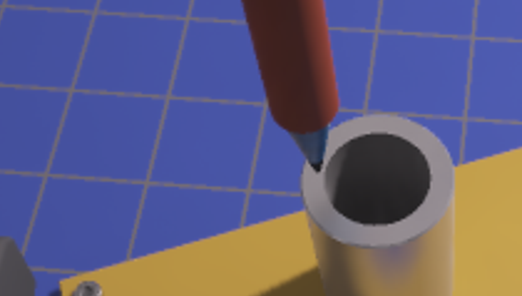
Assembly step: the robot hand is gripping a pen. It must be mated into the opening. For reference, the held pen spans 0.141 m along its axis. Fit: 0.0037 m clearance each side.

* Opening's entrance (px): (377, 178)
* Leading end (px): (317, 170)
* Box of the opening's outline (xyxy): [324, 133, 430, 225]
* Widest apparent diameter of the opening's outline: 107 px
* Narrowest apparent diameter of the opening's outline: 92 px
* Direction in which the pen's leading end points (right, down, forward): [0.02, 0.45, 0.89]
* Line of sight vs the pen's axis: 31.6°
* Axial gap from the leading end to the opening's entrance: 4.9 mm
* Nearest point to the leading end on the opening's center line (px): (375, 162)
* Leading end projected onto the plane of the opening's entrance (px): (321, 185)
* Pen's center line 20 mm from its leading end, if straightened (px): (302, 95)
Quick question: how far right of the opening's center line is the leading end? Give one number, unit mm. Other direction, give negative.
-9.0
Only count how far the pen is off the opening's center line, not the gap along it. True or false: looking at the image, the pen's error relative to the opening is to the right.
False
